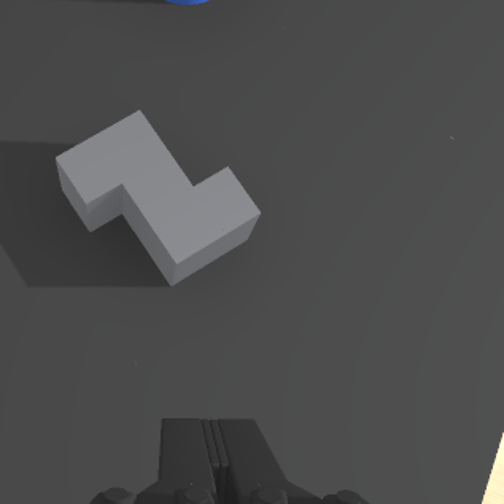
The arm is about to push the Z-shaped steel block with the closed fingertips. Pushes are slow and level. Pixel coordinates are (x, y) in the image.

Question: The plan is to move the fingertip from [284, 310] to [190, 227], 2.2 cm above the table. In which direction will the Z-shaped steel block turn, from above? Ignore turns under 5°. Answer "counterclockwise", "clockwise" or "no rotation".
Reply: no rotation
